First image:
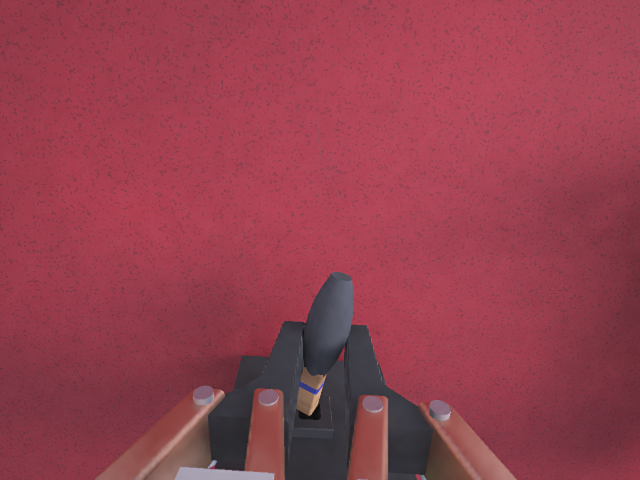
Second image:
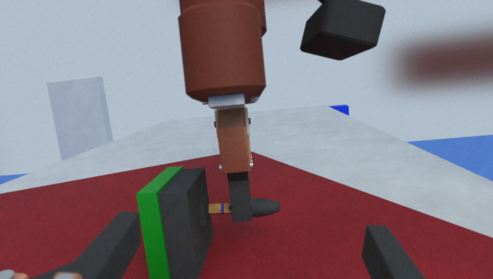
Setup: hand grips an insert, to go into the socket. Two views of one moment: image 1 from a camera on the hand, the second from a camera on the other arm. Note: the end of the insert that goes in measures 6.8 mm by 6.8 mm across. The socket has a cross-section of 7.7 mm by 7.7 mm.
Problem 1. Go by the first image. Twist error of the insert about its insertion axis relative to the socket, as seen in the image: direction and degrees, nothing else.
clockwise 27°

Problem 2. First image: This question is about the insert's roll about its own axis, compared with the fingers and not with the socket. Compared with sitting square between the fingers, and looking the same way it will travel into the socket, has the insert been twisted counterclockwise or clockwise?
clockwise

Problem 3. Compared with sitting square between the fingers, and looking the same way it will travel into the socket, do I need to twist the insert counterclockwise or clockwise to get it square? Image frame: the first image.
counterclockwise

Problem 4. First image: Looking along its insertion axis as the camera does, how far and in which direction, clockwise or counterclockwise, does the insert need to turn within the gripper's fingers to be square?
It needs to turn 21° counterclockwise in the fingers.

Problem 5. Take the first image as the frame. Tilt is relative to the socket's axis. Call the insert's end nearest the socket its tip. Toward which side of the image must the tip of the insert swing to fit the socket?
Right

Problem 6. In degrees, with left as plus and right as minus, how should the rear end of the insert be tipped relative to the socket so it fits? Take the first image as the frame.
+7°

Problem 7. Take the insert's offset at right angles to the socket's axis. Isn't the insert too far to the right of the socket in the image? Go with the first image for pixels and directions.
No

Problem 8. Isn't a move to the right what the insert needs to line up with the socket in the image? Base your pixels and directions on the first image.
Yes
